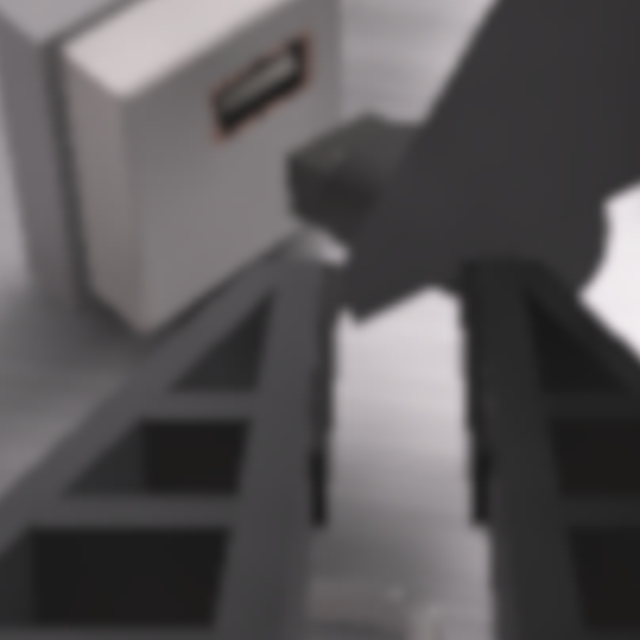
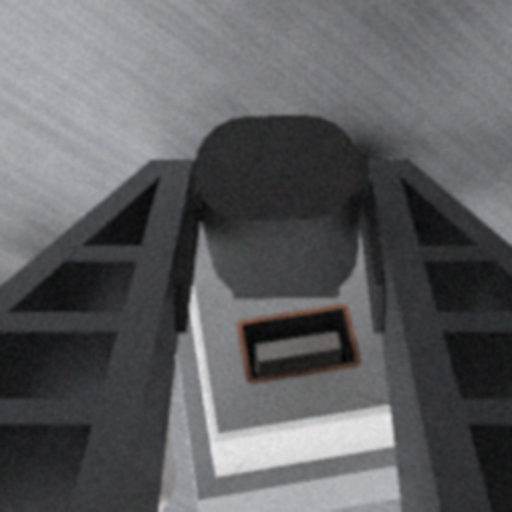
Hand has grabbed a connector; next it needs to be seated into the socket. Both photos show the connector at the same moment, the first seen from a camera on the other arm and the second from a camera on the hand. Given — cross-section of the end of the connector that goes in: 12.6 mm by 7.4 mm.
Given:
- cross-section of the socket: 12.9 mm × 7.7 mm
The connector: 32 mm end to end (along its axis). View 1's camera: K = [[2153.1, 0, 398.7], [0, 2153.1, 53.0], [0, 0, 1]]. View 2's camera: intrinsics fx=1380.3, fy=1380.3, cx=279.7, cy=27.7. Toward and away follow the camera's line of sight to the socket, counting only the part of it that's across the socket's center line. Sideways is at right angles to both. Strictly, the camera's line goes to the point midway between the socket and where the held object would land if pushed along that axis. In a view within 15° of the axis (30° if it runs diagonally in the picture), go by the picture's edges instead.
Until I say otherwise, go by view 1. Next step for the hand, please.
Swing the connector's rear end 11.1° toward the bottom of the picture and 9.6° to the far side, pivoting on its tip. Twist it 10.1° counterclockwise, as seen from its rear end. Shift the connector 2.0 mm toward the top of the picture and 4.2 mm to the near side. Then guide it straight in.
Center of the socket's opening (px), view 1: (262, 87)
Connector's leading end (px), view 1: (327, 161)
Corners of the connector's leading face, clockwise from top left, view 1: (282, 153), (367, 108), (370, 169), (287, 215)
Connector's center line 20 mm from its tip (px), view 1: (470, 222)
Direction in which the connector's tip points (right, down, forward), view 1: [-0.73, -0.27, 0.63]
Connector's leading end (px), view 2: (286, 269)
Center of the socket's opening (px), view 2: (298, 343)
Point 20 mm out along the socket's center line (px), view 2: (298, 250)
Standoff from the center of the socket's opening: 9.4 mm
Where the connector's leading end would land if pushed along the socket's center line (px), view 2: (286, 311)
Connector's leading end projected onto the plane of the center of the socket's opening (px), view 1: (268, 115)
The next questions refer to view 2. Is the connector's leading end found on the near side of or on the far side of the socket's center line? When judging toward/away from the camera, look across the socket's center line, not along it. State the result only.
Far side
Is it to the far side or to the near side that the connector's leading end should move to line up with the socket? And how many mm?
4.5 mm to the near side
